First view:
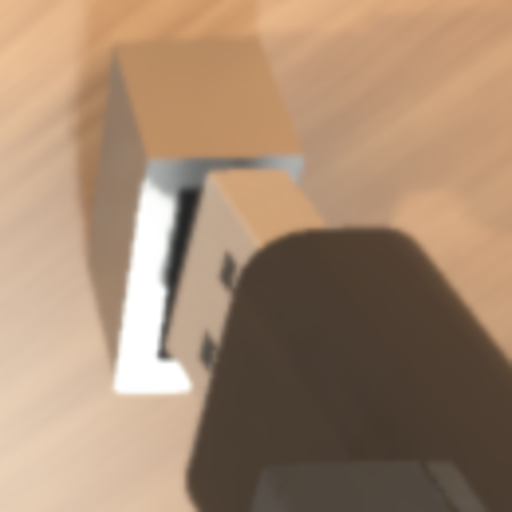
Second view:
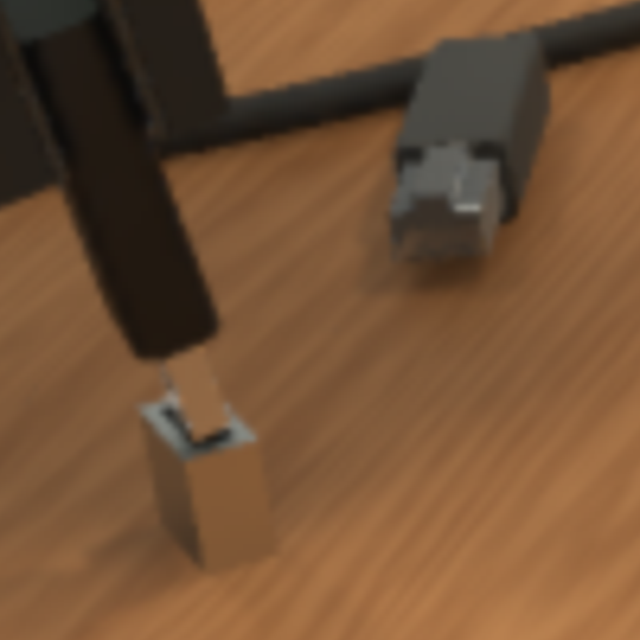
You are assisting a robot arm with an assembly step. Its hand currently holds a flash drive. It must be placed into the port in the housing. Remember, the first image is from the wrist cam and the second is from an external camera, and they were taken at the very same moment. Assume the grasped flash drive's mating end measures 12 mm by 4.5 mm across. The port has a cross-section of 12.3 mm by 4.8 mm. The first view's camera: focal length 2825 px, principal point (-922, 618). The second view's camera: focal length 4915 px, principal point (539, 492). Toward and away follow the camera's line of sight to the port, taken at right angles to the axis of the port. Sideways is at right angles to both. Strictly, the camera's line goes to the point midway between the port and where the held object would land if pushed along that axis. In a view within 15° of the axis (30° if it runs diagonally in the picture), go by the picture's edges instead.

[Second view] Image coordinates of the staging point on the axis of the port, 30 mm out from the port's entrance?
(151, 177)
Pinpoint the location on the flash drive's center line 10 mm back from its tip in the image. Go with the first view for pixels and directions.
(284, 351)
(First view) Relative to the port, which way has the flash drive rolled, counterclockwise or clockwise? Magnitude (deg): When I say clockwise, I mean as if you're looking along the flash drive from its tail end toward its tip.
clockwise, 4.9°
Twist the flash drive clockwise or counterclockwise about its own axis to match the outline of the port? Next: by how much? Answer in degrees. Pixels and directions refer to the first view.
counterclockwise, 4.9°
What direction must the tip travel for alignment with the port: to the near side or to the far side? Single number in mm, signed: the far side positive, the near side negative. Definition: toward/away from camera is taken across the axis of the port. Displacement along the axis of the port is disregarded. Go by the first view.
+2.5
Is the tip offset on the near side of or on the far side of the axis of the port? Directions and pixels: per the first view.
near side
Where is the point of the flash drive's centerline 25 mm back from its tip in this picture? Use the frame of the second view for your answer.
(126, 219)
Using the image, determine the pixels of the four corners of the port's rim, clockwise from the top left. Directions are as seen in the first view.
(177, 186), (265, 184), (235, 362), (152, 363)
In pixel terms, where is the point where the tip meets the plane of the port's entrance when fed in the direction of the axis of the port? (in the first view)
(215, 236)
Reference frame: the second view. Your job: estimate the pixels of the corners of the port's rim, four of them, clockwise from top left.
(159, 409), (199, 397), (236, 437), (195, 450)
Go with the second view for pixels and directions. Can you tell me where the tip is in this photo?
(200, 412)
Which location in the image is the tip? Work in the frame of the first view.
(223, 259)
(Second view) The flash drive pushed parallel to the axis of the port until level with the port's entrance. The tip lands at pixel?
(204, 432)
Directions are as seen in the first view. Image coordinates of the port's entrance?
(207, 276)
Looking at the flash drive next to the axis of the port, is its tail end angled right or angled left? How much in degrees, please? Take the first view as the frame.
right, 9.0°
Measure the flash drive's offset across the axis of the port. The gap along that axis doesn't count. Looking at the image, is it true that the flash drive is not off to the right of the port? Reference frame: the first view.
No
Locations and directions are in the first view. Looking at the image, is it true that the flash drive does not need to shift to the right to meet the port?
Yes
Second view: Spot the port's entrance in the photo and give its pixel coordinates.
(197, 423)
